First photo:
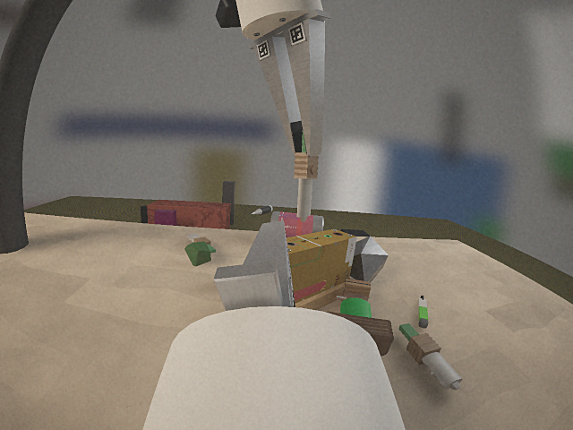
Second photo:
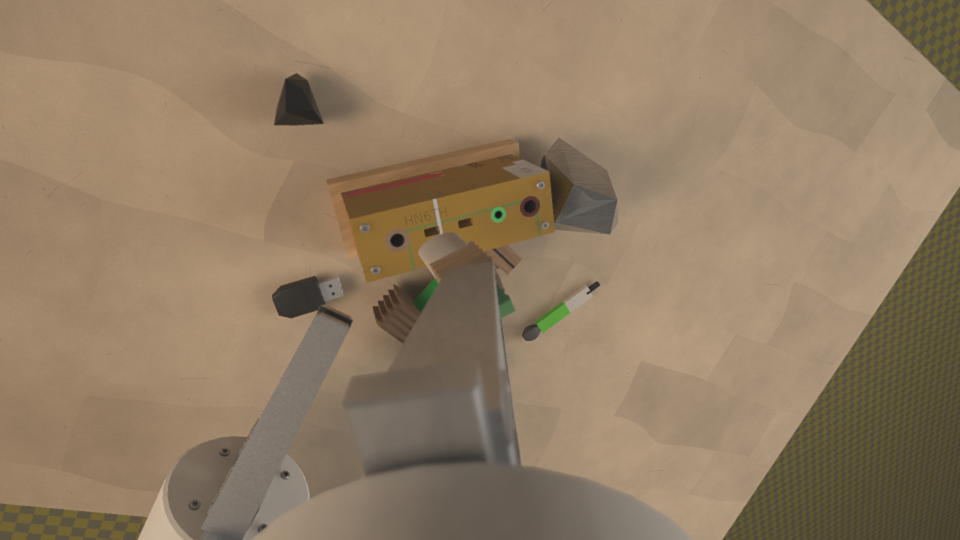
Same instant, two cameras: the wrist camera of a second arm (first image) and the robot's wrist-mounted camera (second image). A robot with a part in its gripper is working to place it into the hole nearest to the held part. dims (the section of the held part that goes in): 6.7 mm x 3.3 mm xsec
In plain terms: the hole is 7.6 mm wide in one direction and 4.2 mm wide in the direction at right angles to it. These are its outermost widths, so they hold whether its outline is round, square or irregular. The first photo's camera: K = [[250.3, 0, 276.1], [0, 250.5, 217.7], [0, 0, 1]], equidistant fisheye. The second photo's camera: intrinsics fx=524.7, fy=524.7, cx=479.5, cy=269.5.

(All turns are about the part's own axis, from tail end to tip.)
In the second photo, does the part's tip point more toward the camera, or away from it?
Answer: away

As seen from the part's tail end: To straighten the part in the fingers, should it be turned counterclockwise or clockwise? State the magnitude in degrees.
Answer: 13° clockwise
